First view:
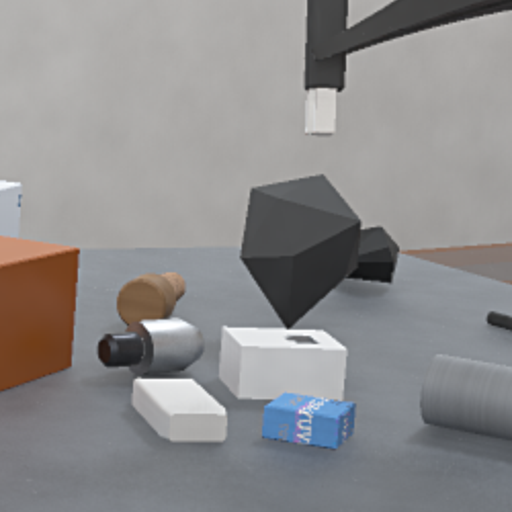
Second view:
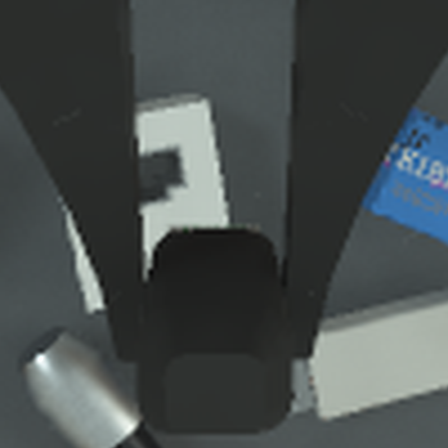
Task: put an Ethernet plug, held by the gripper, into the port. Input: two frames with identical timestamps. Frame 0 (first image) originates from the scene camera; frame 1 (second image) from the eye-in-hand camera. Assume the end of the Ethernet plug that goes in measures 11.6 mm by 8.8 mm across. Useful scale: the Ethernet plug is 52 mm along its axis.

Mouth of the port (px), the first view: (303, 339)
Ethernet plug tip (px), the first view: (322, 134)
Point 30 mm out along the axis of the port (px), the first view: (311, 252)
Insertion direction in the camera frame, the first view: [-0.08, 0.99, 0.14]
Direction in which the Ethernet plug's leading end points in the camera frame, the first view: [-0.04, 1.00, -0.04]
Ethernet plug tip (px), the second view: (214, 249)
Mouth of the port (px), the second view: (148, 172)
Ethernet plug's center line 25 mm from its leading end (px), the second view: (214, 305)
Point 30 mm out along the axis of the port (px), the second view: (173, 199)
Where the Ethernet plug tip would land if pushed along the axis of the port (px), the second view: (144, 170)
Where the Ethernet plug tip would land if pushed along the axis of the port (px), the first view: (304, 339)
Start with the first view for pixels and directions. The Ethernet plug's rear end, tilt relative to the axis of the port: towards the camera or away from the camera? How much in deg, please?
10 degrees away
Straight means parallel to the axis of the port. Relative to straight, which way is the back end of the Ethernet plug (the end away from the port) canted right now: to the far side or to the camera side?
Far side
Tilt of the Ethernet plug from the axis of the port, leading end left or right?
Right
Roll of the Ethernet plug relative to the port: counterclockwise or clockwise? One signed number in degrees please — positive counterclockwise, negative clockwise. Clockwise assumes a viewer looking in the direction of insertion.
-9
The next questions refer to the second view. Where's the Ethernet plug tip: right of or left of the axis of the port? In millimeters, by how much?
0.9 mm left
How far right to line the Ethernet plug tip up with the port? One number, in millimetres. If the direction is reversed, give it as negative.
0.9
